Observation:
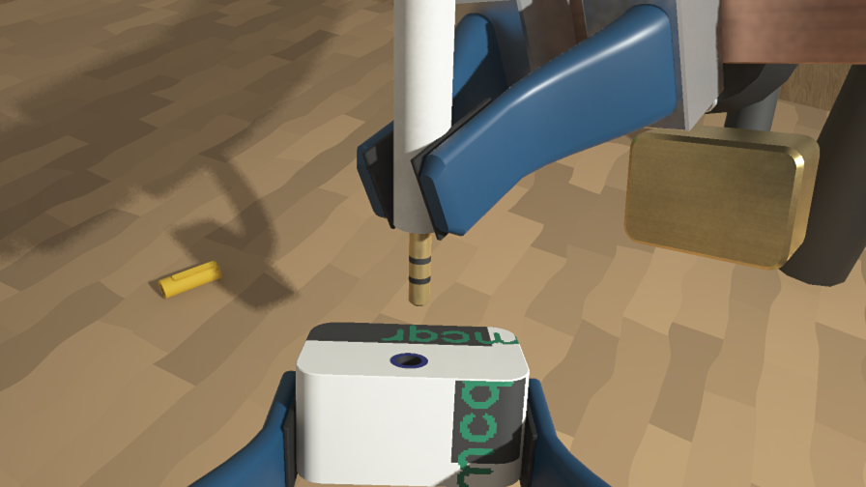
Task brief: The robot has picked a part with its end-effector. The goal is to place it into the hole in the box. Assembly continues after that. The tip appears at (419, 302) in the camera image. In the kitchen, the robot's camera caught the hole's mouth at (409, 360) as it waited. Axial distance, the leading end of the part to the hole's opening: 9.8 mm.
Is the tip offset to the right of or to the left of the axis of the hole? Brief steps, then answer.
Tip at (419, 302), hole at (409, 360)
Gap along the axis ≈ 9.8 mm
Pushed straight in, it lands at (416, 358)
Its miss has a component of 7.8 px right
Scale that way ≈ 6.0 px/mm
Offset = 7.8 / 6.0 = 1.3 mm
Final answer: Right
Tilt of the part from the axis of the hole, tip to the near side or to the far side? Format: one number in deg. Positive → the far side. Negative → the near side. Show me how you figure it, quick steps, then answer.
If it were straight, the part would be seen about 71° from end-on
It's seen about 61° from end-on
Its rear end leans 71 - 61 = 10° to the near side, so its tip points to the far side
Final answer: +10
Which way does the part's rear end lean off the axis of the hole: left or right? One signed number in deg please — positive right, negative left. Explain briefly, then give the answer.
Tip at (419, 302)
30 mm back along its center line: (422, 121)
If it were straight, that would be at (426, 116)
The difference has a component of 3.9 px left
At about 6.69 px/mm, that's 3.9 / 6.69 = 0.6 mm
Its rear end leans asin(0.6 / 30) = 1° that way, so its tip points right
Final answer: -1
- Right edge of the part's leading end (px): (426, 302)
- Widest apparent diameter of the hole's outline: 26 px
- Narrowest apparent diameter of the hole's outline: 10 px
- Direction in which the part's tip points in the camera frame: [-0.02, 0.92, 0.40]
